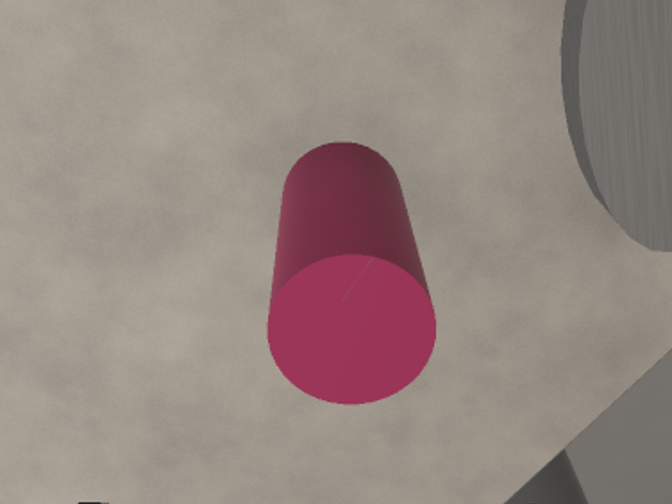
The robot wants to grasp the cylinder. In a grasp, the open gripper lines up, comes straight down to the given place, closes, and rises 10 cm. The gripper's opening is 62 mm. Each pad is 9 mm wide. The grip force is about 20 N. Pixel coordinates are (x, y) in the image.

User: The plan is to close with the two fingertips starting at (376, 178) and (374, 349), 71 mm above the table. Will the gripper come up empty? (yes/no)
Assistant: no
